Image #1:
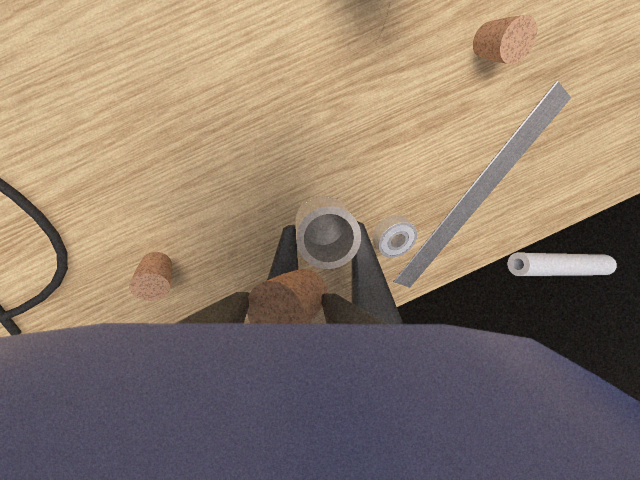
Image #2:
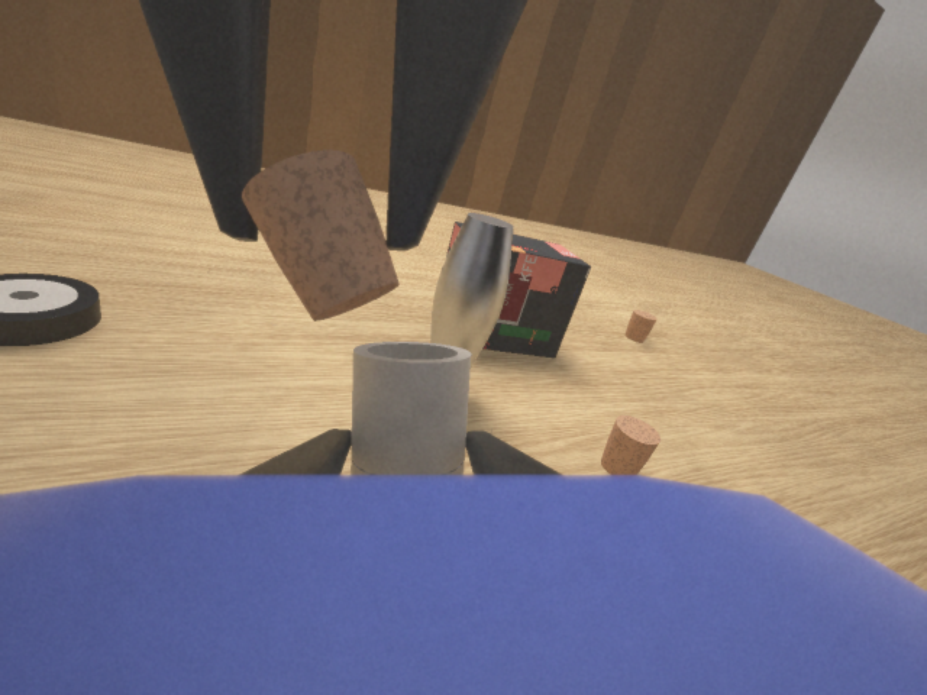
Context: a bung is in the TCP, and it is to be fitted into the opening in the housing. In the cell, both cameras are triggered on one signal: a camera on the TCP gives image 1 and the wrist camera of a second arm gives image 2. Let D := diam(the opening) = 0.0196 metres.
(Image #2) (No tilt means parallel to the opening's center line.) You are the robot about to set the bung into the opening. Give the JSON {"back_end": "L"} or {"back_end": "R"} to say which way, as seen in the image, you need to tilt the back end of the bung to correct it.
{"back_end": "R"}

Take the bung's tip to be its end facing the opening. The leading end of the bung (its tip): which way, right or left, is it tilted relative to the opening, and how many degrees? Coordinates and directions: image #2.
Right, 26°

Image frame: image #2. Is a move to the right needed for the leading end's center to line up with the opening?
Yes

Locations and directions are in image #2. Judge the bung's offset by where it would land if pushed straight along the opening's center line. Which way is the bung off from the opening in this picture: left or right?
left

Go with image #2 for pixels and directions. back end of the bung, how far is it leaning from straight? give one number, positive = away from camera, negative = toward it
+10°

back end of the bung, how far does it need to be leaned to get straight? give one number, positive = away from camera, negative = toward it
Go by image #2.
-10°

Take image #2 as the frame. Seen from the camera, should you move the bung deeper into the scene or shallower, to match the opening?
Deeper
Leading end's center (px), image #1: (306, 290)
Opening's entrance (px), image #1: (329, 238)
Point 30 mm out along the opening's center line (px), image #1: (340, 267)
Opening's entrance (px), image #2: (413, 350)
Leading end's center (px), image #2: (357, 302)
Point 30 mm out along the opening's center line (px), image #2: (419, 208)
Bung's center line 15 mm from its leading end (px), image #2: (320, 223)
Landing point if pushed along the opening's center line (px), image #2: (356, 364)
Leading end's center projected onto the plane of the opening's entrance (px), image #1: (305, 277)

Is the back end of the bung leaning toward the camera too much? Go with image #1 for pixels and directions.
Yes

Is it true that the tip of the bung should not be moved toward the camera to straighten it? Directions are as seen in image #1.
No

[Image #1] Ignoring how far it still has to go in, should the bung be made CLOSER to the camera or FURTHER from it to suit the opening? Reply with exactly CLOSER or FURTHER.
CLOSER
